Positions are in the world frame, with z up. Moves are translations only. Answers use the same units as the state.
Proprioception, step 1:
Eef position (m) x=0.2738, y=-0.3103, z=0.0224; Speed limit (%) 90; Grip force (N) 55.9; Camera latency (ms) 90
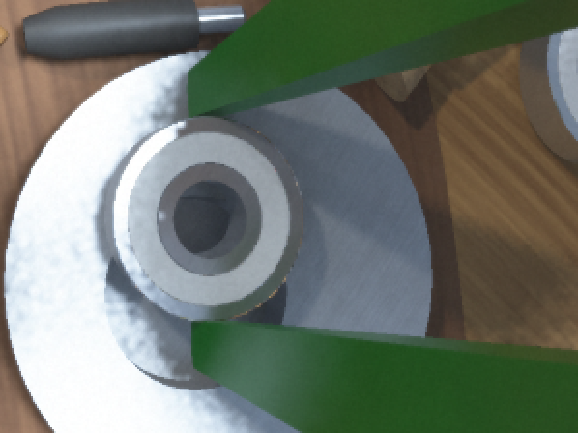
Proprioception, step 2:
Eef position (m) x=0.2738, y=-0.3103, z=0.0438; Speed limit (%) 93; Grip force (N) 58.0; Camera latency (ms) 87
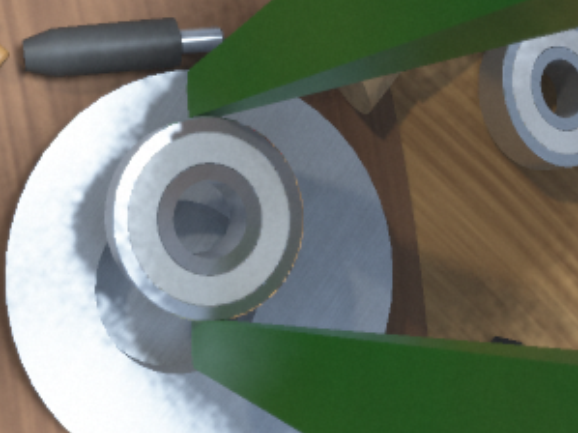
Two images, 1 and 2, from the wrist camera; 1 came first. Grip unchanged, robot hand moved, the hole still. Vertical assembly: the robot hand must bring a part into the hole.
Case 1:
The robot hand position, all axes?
x=0.2738, y=-0.3103, z=0.0438
